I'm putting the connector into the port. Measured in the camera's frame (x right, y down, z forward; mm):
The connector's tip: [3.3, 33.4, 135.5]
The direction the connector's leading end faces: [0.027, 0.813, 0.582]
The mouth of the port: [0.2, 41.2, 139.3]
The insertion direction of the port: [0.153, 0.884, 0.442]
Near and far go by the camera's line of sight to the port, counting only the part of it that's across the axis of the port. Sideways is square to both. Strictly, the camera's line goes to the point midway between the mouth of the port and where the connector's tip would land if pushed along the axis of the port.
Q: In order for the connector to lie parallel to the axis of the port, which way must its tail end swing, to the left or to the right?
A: left
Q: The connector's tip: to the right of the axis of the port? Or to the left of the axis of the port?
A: right
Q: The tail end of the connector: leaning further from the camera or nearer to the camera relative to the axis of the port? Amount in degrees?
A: 10 degrees nearer
